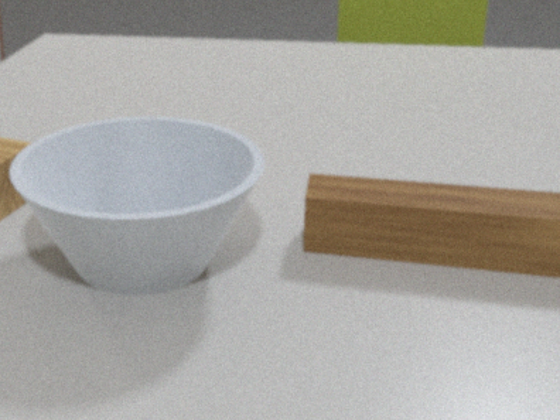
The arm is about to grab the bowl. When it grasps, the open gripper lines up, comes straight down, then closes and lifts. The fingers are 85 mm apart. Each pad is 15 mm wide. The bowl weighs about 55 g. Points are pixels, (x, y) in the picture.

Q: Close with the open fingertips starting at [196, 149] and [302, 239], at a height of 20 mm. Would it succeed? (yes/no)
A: no
